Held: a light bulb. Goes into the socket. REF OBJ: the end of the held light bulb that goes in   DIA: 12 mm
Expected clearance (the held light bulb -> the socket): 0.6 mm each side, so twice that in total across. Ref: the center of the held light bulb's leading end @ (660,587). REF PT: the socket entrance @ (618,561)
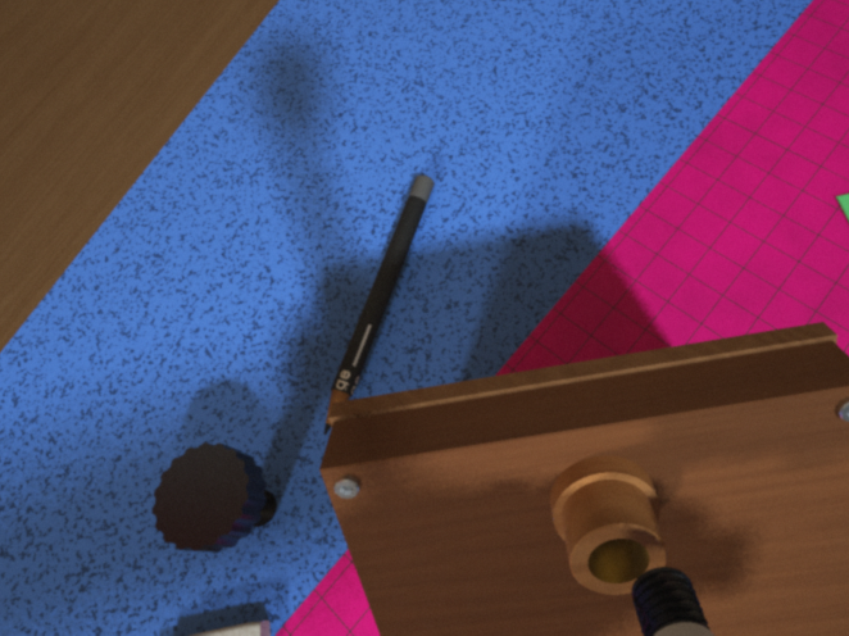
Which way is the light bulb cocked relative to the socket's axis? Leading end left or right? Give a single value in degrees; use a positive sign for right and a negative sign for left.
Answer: -1
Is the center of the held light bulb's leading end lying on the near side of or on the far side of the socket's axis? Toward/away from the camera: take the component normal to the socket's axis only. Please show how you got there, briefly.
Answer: Leading end at (660,587), socket at (618,561)
Gap along the axis ≈ 11.2 mm
Pushed straight in, it lands at (645,540)
Its miss has a component of 14.2 px to the near side
Scale that way ≈ 3.46 px/mm
Offset = 14.2 / 3.46 = 4.1 mm
Answer: Near side
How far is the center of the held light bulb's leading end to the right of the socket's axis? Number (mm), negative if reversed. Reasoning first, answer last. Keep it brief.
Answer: Leading end at (660,587), socket at (618,561)
Gap along the axis ≈ 11.2 mm
Pushed straight in, it lands at (645,540)
Its miss has a component of 31.8 px right
Scale that way ≈ 4.77 px/mm
Offset = 31.8 / 4.77 = 6.7 mm
Answer: +6.7
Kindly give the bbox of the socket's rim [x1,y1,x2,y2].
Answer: [587, 538, 649, 583]
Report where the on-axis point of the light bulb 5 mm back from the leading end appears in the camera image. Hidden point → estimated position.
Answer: (668,611)
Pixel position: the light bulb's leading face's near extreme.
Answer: (654,566)
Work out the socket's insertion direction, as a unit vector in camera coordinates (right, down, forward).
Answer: [0.00, -0.39, 0.92]
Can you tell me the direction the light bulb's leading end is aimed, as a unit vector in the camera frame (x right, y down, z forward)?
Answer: [-0.01, -0.37, 0.93]
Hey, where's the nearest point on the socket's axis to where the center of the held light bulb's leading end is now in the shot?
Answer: (631,609)
